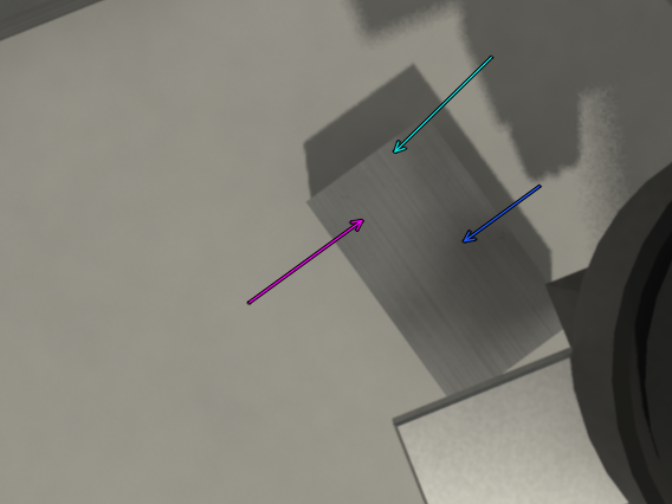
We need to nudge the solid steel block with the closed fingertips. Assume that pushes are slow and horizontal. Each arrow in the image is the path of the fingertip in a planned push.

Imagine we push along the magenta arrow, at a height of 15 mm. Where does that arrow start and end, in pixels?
From [249, 302] to [361, 220]

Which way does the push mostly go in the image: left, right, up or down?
right

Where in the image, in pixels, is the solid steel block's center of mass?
[435, 259]

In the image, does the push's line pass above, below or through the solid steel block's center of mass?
Above it

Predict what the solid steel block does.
It slides, and turns clockwise by about 20° (seen from above).
